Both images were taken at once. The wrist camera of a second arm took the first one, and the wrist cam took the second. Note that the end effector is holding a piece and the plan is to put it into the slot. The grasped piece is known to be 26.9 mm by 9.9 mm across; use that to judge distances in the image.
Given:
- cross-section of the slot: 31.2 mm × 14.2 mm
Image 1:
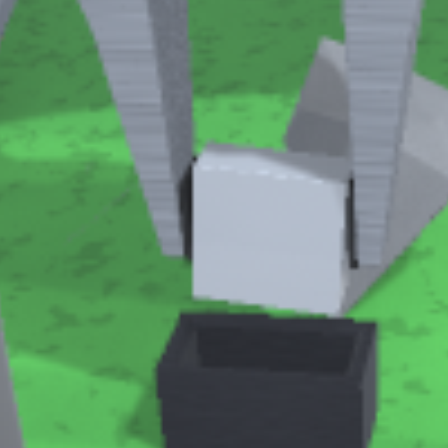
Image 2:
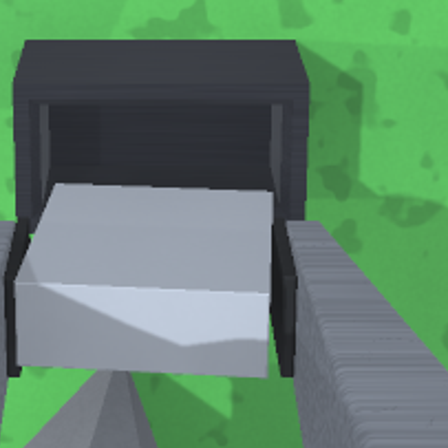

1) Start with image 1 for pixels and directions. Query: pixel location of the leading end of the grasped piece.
(269,292)

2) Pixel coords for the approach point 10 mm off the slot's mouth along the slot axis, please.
(264,298)

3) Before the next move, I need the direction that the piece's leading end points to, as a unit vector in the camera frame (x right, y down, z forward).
[-0.05, 0.79, 0.61]

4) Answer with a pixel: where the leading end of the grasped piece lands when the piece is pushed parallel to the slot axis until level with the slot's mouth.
(272,329)

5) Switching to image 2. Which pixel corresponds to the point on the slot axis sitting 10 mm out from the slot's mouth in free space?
(161,190)

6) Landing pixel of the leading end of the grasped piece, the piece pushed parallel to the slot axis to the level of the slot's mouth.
(162,198)

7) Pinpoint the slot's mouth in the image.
(160,160)

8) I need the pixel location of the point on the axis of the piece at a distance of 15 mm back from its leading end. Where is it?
(151,278)

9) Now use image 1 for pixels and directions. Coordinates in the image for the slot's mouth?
(267,344)

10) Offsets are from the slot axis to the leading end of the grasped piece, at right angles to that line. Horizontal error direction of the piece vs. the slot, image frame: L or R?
R

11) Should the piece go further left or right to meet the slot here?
left

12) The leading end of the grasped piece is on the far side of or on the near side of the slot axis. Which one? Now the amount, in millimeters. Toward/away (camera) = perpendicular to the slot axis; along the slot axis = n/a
5 mm to the far side

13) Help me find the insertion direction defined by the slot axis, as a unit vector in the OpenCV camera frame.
[0.04, 0.80, 0.60]

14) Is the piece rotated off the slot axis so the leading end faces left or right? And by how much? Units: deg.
5 degrees left

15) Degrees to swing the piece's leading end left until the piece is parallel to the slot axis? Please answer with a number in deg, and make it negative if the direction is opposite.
-5

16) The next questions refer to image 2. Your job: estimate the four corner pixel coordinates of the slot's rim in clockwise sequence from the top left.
(38,108), (283,108), (280,210), (41,210)

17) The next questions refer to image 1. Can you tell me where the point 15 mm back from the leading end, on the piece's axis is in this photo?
(272,221)

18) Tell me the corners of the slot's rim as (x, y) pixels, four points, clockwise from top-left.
(194,320), (357,329), (345,371), (176,361)

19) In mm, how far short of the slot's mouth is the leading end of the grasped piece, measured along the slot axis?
8 mm

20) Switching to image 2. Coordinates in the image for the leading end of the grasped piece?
(163,223)

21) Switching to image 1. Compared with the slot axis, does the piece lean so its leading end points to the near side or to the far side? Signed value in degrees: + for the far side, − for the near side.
+1

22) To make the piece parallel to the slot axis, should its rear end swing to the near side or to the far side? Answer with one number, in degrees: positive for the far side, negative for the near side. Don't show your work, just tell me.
+1
